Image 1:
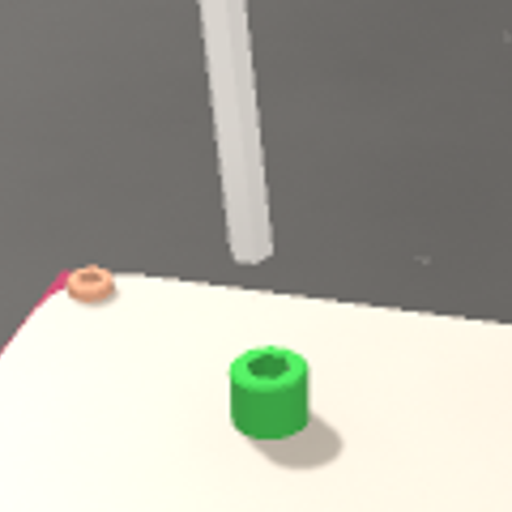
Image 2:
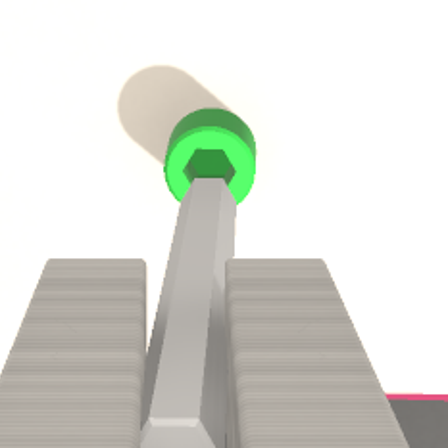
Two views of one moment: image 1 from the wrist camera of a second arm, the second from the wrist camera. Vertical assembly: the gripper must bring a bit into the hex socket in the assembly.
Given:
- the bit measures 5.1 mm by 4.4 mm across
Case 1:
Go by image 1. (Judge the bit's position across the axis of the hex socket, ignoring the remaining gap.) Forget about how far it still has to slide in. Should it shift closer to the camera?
No
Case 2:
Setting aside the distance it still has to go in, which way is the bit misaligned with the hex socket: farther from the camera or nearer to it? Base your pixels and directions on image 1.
Nearer
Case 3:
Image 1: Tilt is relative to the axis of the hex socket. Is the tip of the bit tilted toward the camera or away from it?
away
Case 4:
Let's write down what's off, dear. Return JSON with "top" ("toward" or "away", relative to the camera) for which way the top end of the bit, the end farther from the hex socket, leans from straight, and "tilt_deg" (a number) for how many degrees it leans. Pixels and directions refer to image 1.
{"top": "toward", "tilt_deg": 7.6}
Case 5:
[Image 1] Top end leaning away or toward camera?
toward
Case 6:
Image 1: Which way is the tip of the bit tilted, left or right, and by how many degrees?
Right, 3.4 degrees
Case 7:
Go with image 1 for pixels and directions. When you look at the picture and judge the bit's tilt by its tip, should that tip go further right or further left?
The tip should go further left.
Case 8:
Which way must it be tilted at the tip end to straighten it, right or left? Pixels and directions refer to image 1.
left
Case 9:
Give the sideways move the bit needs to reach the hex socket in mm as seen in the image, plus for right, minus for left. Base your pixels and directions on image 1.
+1.4 mm
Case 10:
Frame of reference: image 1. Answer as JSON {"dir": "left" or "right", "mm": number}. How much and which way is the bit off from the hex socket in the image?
{"dir": "left", "mm": 1.4}
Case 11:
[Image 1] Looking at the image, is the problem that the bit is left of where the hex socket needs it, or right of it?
It's left of it.
